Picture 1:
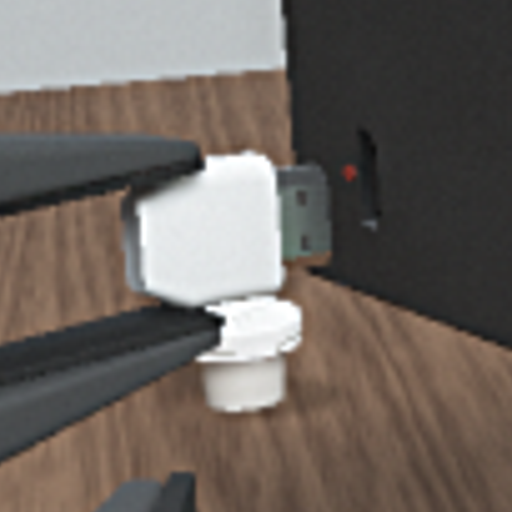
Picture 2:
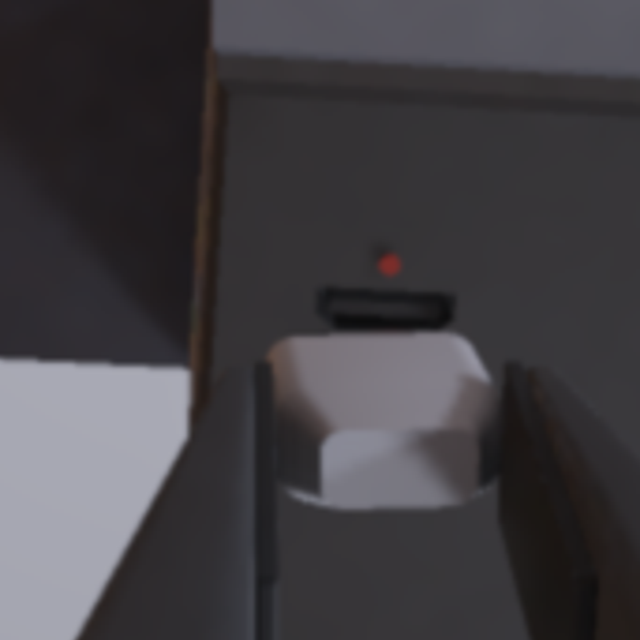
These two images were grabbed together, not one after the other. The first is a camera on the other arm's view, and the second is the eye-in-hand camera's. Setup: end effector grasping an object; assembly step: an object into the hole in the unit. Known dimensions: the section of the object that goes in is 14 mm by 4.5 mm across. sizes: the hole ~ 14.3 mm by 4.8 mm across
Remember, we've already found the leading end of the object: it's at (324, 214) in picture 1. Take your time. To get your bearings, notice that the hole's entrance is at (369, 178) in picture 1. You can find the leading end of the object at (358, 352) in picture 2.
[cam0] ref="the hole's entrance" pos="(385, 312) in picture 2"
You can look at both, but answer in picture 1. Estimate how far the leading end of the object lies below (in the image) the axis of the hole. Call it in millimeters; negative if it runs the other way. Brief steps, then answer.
Leading end at (324, 214), hole at (369, 178)
Gap along the axis ≈ 8.3 mm
Pushed straight in, it lands at (375, 203)
Its miss has a component of 24.9 px toward the bottom of the picture
Scale that way ≈ 7.07 px/mm
Offset = 24.9 / 7.07 = 3.5 mm
=> 3.5
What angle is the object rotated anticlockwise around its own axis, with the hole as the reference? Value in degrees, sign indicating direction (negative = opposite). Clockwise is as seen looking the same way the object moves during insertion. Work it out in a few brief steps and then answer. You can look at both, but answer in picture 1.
Across its leading end, its midline runs from (320, 164) to (327, 263)
Matched to the hole, that would run from (322, 165) to (326, 262)
So it's rolled about 4° anticlockwise
=> 4
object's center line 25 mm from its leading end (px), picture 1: (156, 240)
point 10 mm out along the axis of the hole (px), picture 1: (308, 191)
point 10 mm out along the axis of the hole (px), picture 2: (395, 350)
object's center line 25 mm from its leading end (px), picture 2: (394, 452)
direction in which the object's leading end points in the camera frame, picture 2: [-0.06, -0.16, 0.99]
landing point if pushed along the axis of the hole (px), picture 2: (351, 320)
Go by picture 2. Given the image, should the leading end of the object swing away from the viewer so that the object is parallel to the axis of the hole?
no
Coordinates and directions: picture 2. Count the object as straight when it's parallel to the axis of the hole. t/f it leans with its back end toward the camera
true
